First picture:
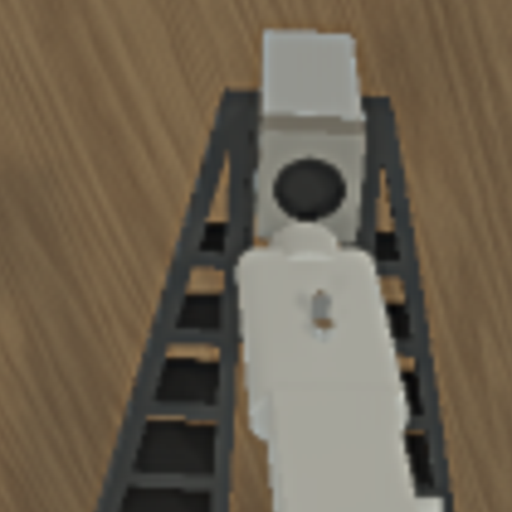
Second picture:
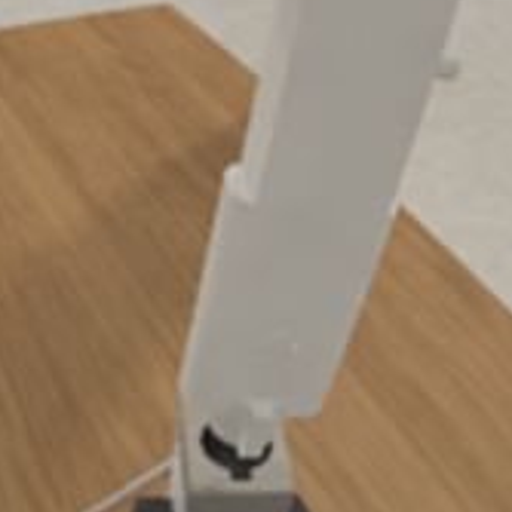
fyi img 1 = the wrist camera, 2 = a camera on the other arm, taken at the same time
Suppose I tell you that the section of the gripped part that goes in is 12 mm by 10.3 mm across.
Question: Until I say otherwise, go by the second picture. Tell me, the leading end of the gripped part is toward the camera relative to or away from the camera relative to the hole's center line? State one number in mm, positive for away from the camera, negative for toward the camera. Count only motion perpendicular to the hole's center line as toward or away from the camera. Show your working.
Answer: The second picture: tip at (243, 419), hole at (236, 442)
The first picture: tip at (302, 250), hole at (309, 190)
Let g be the gap along the axis, d the offset away from the second picture's camera, and s the offset to the right in the second picture
s ≈ 0.3 mm
In the second picture it looks 3.2 mm out along the axis: 0.66 g + 0.75 d = 3.2
In the first picture it looks 8.7 mm out along the axis: 0.48 g - 0.81 d + 0.32 s = 8.7
Solving: g = 10.1 mm, d = -4.6 mm
Answer: -4.6

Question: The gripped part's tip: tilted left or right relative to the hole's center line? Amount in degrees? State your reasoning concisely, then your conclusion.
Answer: Tip at (243, 419)
50 mm back along its center line: (341, 86)
If it were straight, that would be at (302, 77)
The difference has a component of 40.7 px right
At about 10.11 px/mm, that's 40.7 / 10.11 = 4.0 mm
Its tail end leans asin(4.0 / 50) = 5° that way, so its tip points left
Answer: left, 5°

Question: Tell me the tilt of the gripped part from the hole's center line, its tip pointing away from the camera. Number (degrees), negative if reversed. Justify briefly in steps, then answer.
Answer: If it were straight, the gripped part would be seen about 43° from end-on
It's seen about 43° from end-on
Its tail end leans 43 - 43 = 0°
Answer: 0
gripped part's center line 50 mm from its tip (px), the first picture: (340, 487)
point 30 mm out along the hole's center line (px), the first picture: (314, 301)
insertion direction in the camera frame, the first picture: [0.07, -0.58, 0.81]
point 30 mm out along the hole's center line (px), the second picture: (266, 282)
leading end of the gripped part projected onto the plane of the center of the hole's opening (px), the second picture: (233, 466)
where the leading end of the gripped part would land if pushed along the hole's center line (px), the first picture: (301, 215)
